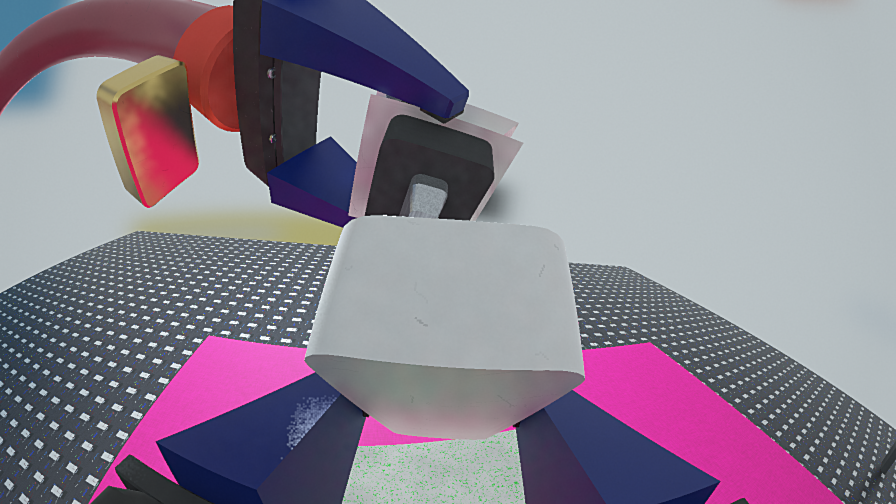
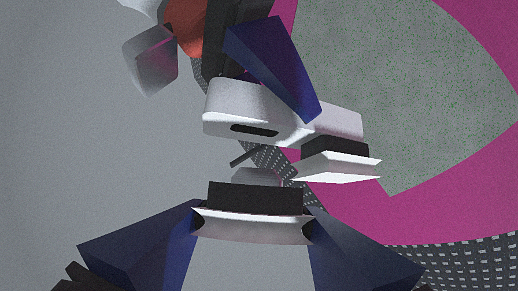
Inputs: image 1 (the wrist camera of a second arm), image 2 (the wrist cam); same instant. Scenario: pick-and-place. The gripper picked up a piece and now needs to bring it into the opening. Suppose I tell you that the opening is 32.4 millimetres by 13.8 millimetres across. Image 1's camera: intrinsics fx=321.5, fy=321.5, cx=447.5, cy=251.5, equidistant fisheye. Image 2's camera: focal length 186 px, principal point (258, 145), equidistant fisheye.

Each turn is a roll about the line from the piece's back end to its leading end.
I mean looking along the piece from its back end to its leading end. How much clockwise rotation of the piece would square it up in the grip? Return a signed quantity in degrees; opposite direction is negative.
2

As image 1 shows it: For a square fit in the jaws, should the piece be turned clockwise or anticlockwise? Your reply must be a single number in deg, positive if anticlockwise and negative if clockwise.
2
